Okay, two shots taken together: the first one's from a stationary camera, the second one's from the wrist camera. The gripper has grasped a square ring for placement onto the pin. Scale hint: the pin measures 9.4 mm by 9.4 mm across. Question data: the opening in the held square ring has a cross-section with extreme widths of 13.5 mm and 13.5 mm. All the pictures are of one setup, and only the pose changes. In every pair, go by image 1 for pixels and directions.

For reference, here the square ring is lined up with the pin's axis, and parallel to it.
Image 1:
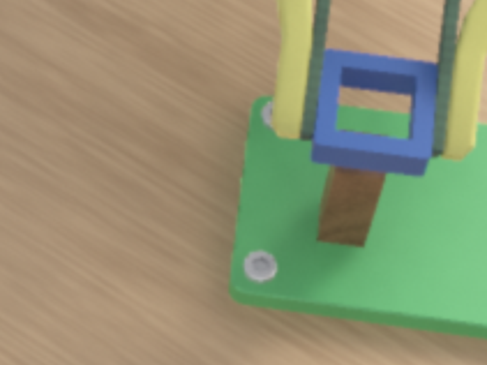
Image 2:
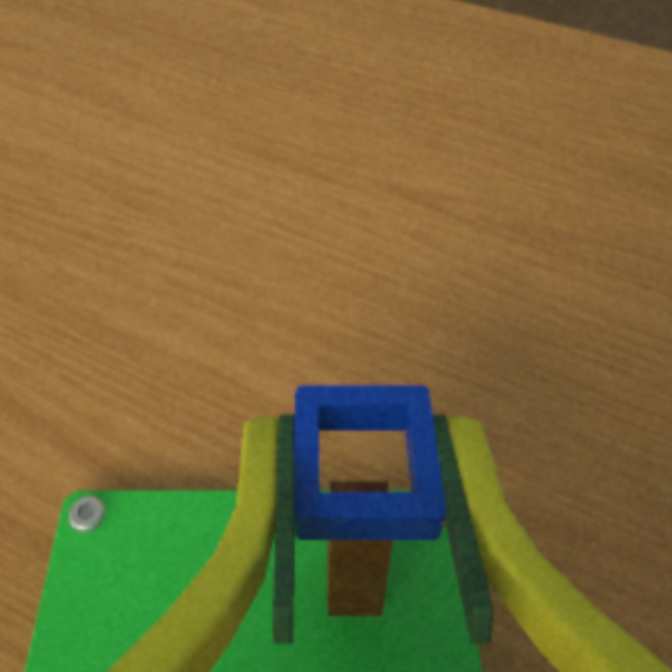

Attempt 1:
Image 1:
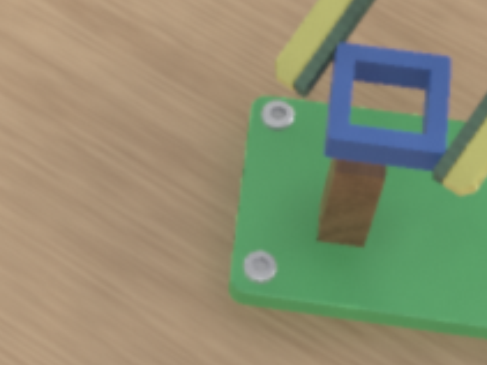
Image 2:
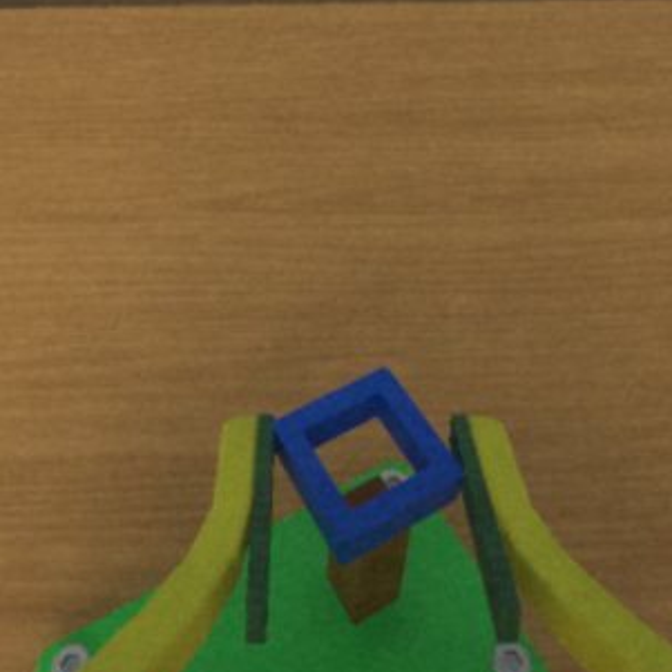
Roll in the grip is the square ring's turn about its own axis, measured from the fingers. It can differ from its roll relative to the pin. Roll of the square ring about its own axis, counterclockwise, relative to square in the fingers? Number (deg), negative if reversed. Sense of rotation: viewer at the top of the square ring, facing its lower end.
29
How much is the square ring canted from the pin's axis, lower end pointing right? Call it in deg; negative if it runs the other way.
0
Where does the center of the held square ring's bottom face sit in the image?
[384, 116]
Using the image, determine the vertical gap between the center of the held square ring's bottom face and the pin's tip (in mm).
14 mm

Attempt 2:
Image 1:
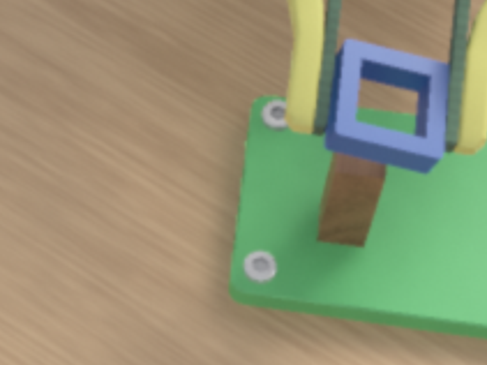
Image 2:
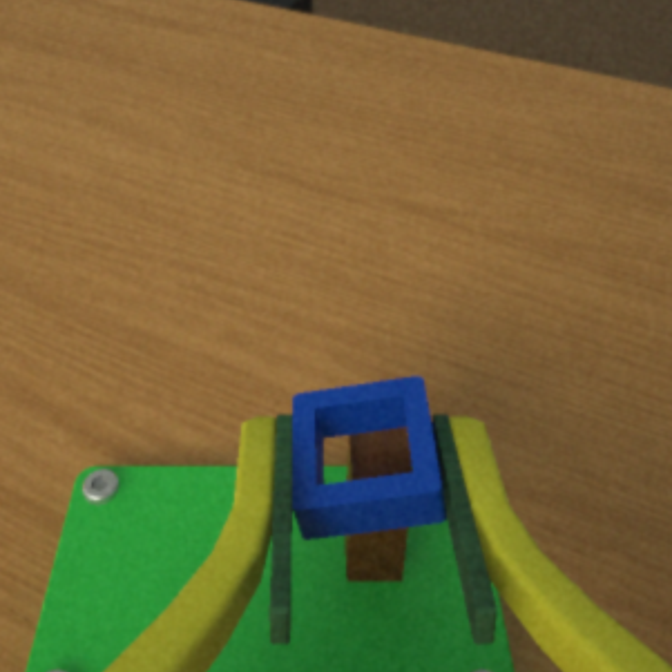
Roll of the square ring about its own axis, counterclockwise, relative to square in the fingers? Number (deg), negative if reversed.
0
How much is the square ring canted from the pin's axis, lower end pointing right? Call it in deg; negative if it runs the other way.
-12
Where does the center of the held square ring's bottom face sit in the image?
[380, 115]
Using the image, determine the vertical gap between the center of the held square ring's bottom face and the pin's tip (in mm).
4 mm

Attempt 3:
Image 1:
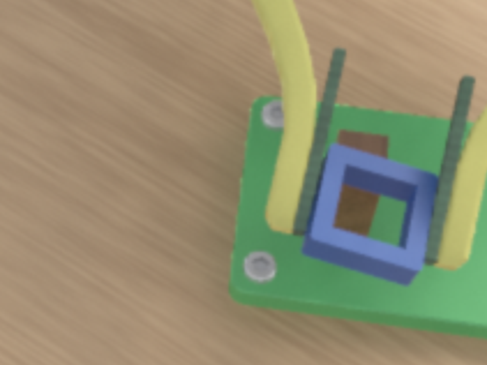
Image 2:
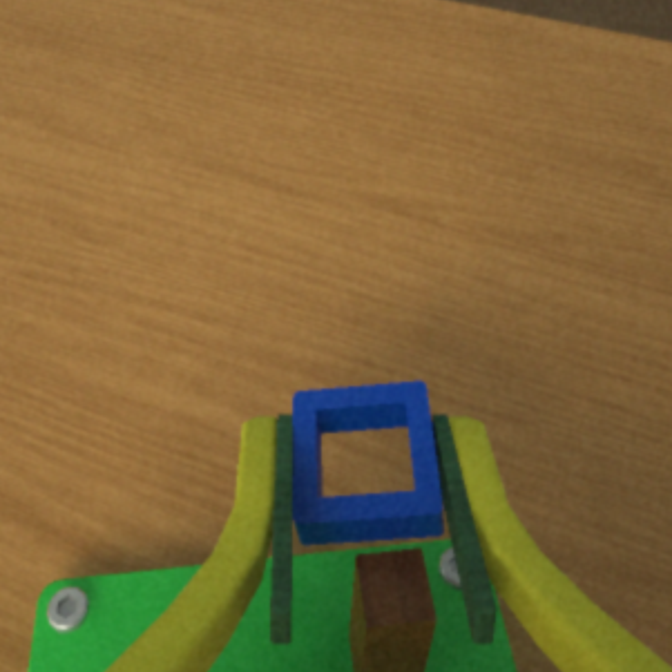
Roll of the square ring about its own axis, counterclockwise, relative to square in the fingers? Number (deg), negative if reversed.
0
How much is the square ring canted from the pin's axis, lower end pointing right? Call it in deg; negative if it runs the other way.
-8
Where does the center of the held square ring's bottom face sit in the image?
[364, 223]
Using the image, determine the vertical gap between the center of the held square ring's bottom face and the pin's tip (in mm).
2 mm
